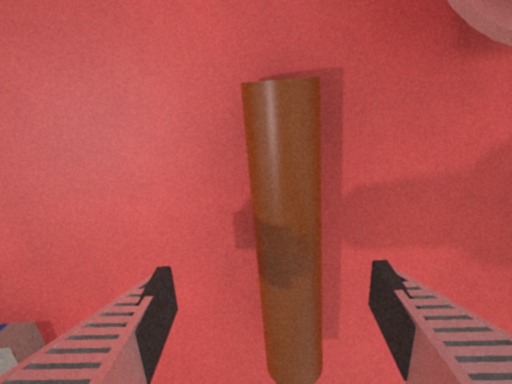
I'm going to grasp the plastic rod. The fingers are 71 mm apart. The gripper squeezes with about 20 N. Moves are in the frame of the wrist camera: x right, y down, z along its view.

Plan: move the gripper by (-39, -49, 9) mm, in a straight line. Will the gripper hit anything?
Yes

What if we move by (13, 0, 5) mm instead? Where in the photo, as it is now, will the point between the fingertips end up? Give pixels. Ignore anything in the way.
(304, 281)

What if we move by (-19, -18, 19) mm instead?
(225, 230)

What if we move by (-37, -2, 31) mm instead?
(187, 260)

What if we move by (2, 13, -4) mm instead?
(278, 325)

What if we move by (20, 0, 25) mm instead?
(312, 268)

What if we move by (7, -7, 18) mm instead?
(286, 256)

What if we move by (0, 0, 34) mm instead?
(267, 263)
